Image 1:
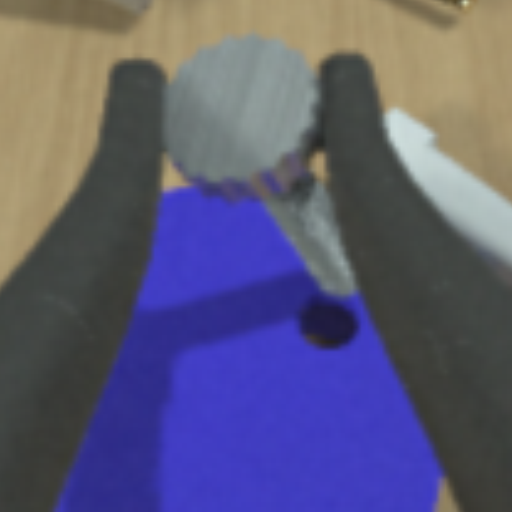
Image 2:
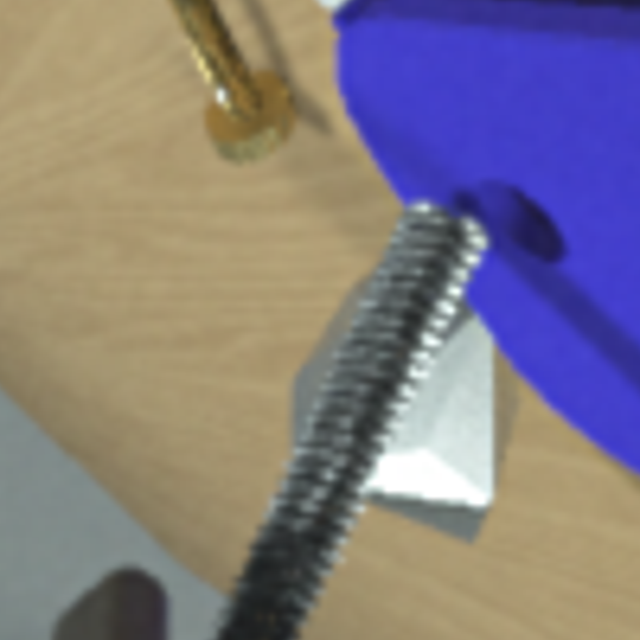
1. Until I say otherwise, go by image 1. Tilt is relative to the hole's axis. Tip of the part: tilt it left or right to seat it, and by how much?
Left by 15°
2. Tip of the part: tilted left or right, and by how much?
Right by 15°
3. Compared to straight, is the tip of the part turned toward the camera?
No
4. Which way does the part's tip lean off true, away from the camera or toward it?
Away
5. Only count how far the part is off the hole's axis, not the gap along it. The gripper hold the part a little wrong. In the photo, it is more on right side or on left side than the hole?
Right side
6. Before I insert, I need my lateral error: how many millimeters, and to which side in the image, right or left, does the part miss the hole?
1.9 mm, right
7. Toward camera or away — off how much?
6.8 mm away from the camera.
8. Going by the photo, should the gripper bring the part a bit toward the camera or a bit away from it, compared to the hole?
A bit toward the camera, 6.8 mm.
